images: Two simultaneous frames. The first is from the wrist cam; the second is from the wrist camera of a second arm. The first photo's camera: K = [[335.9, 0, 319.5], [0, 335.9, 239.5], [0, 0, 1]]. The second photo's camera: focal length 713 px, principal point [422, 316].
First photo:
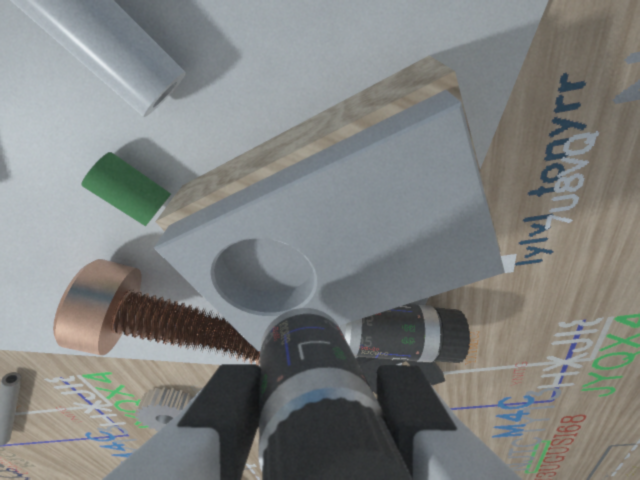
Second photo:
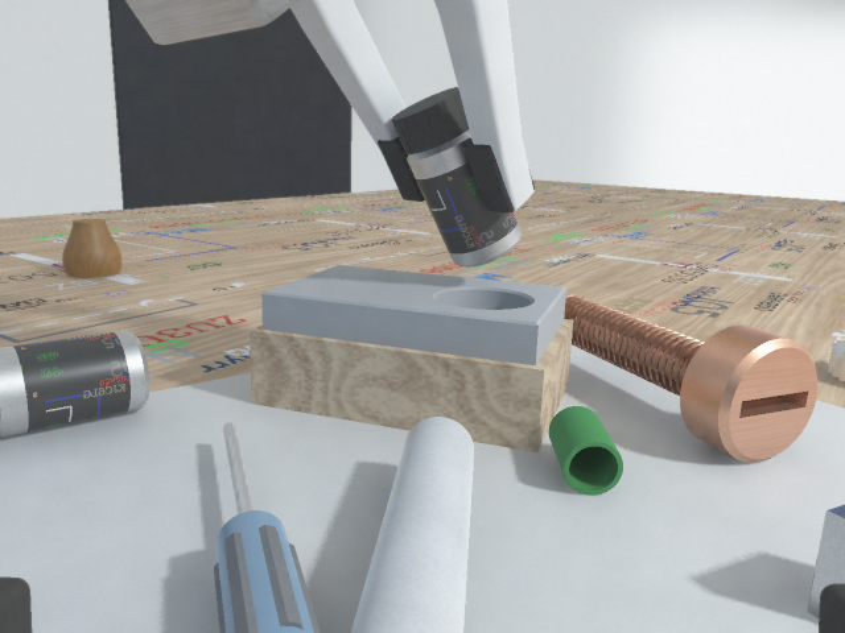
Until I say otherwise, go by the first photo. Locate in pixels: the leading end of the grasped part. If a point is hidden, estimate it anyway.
[302, 344]
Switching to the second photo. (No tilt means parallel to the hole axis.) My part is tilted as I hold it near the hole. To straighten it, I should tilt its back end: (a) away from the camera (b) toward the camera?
a
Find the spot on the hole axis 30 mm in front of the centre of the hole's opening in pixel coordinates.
[488, 206]
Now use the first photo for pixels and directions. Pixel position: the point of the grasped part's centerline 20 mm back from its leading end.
[310, 382]
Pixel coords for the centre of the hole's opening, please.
[264, 280]
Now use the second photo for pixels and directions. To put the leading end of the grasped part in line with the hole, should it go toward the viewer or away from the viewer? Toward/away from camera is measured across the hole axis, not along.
Toward
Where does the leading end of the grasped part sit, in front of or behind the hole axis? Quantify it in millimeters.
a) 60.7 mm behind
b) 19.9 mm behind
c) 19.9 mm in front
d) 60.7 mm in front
b
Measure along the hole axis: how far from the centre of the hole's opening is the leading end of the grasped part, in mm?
12.4 mm
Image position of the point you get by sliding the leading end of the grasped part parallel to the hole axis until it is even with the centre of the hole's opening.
[487, 285]
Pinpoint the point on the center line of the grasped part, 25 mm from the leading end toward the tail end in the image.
[461, 187]
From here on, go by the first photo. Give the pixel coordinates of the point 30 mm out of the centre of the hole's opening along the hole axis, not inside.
[245, 364]
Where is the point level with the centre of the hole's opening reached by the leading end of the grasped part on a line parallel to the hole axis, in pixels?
[304, 314]
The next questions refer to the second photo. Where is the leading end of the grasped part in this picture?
[488, 251]
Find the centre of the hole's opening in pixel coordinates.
[483, 297]
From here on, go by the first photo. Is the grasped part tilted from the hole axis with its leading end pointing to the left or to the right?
Left
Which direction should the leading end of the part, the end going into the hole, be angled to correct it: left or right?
right
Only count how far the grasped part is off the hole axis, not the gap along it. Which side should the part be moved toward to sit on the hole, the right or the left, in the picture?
left
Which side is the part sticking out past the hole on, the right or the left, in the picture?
right
